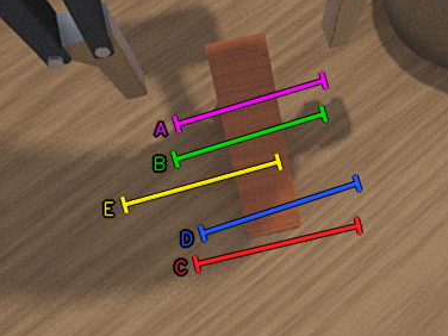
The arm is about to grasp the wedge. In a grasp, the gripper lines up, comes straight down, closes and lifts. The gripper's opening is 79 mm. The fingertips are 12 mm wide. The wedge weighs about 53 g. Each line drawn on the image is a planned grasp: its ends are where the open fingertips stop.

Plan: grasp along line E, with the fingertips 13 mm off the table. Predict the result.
A finger hits the wedge on the way in.
